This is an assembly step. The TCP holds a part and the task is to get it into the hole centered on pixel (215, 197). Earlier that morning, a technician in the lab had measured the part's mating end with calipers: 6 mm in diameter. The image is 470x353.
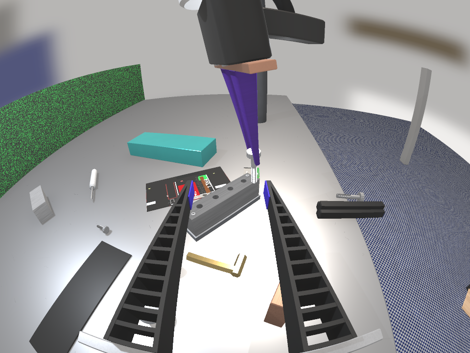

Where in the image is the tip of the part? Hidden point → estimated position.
(254, 181)
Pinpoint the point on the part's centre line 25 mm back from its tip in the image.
(253, 163)
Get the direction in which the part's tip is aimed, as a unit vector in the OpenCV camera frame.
[0.07, 0.78, 0.63]
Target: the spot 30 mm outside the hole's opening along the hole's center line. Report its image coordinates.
(213, 173)
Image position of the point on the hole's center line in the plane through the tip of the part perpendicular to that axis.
(214, 191)
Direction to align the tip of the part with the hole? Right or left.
Left
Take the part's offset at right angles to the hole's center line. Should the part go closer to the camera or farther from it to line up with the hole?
Closer
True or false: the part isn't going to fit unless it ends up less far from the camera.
True
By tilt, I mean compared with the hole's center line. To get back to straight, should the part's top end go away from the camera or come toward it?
Away
